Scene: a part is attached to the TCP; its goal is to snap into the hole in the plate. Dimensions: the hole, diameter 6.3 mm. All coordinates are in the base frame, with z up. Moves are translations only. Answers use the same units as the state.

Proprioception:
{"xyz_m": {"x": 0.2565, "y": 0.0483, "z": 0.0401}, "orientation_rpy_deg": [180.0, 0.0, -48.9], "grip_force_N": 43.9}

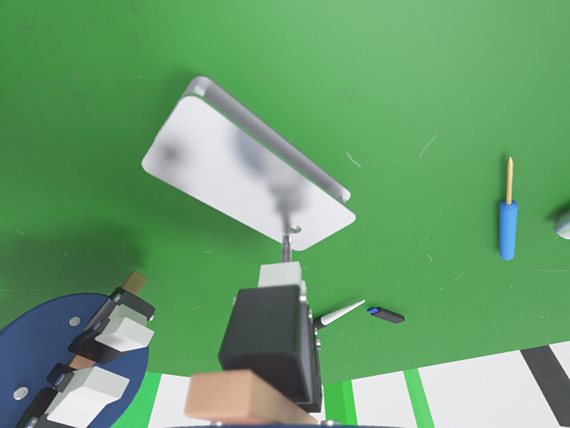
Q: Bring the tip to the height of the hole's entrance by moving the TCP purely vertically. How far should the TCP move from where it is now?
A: {"x": 0.0000, "y": 0.0000, "z": -0.0016}

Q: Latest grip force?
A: 43.9 N

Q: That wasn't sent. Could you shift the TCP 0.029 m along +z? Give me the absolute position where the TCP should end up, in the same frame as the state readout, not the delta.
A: {"x": 0.2565, "y": 0.0483, "z": 0.0691}
